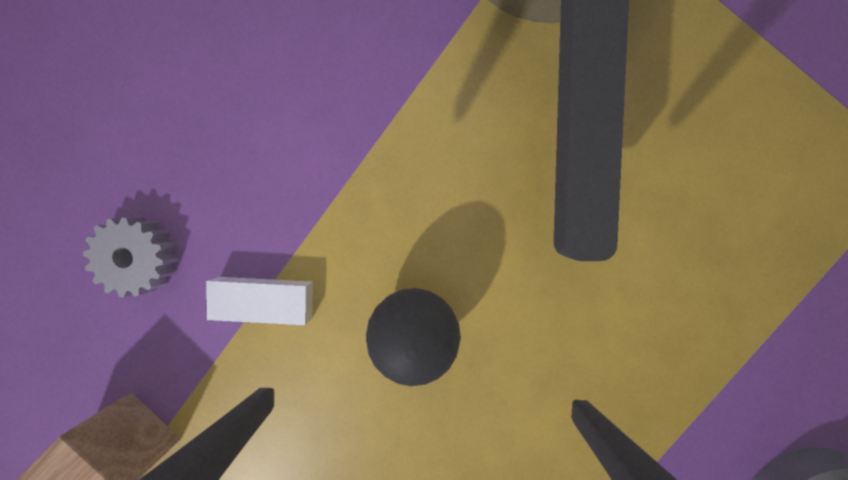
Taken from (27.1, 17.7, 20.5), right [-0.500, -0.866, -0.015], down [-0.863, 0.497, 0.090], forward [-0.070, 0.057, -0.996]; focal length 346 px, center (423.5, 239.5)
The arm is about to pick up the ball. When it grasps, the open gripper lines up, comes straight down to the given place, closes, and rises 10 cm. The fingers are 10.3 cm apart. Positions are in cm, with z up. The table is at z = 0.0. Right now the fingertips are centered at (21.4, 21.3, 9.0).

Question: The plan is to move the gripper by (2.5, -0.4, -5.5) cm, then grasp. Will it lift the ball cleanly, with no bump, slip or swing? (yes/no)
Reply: no

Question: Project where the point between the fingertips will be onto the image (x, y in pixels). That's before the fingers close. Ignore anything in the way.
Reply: (406, 297)

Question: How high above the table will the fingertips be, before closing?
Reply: 3.5 cm

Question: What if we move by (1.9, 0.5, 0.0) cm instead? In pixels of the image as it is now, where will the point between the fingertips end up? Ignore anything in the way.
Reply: (381, 365)

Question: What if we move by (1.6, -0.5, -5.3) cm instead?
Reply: (417, 311)

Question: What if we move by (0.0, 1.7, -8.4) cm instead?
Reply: (400, 337)

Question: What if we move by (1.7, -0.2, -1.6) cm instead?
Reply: (405, 341)

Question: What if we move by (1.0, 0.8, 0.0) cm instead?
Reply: (387, 390)

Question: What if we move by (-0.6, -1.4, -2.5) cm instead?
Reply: (459, 367)

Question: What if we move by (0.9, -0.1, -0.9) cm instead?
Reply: (413, 367)

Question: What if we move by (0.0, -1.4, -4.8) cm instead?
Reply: (449, 334)
